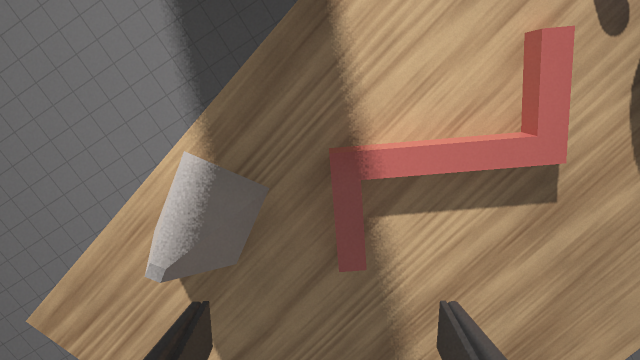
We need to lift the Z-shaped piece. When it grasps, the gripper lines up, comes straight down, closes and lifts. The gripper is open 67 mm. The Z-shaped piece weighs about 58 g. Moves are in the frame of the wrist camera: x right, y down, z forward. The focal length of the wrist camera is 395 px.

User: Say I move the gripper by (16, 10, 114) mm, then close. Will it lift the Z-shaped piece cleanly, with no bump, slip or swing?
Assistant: Yes.

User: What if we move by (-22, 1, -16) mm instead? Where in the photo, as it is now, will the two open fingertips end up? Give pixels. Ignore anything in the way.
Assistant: (108, 351) and (370, 351)

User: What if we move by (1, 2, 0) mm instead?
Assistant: (214, 330) and (440, 330)

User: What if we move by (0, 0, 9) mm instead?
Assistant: (218, 314) and (429, 313)
